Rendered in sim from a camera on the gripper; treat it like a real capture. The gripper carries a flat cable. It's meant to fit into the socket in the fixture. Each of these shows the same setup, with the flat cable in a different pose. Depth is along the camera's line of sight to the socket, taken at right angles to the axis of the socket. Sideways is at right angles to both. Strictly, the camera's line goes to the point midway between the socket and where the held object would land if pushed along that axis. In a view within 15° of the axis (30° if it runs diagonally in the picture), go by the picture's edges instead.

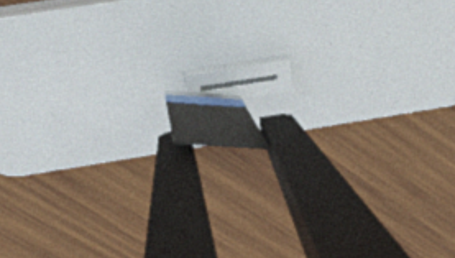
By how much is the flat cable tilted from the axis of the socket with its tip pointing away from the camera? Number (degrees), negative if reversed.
10
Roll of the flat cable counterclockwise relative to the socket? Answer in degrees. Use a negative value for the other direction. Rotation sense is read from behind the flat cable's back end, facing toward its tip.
-13
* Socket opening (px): [239, 83]
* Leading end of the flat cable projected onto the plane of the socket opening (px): [201, 93]

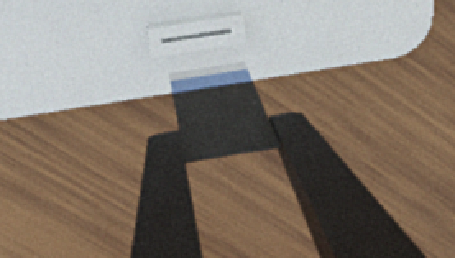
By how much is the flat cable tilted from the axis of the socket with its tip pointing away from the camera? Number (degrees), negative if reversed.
0
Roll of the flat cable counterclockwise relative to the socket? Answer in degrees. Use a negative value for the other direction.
0
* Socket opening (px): [197, 36]
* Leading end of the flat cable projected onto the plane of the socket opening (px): [197, 36]

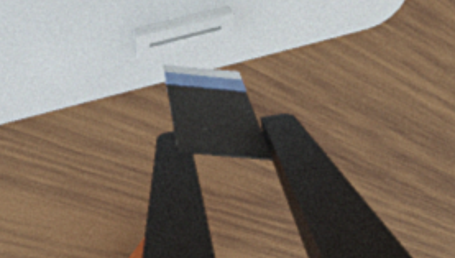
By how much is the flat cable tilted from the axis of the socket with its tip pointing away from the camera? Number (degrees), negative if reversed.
21
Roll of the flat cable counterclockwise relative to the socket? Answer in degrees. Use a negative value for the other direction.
-16
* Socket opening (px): [186, 37]
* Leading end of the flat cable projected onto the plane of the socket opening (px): [186, 37]

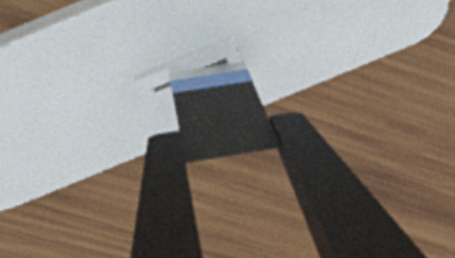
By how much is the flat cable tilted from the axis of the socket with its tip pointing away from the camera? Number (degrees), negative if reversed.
1
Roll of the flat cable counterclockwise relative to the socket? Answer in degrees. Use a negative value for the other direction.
-15
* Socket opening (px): [190, 76]
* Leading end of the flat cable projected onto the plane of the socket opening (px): [206, 68]

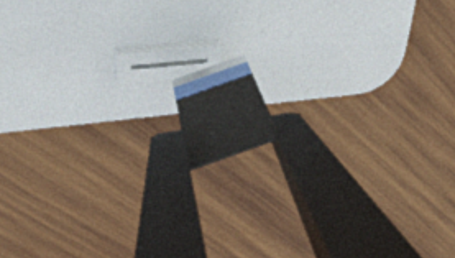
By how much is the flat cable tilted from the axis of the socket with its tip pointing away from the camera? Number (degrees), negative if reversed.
11
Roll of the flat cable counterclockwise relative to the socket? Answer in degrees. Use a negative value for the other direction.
21
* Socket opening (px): [169, 65]
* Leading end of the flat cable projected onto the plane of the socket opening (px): [205, 62]

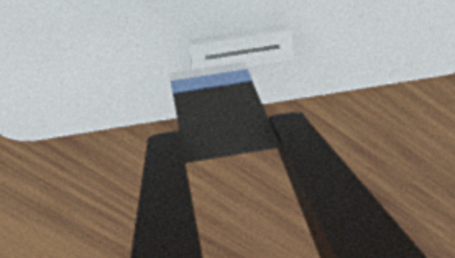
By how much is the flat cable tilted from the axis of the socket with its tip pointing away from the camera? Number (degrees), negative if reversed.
0
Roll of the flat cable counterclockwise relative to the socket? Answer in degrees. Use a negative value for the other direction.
0
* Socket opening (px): [242, 52]
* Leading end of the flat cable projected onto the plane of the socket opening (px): [203, 56]
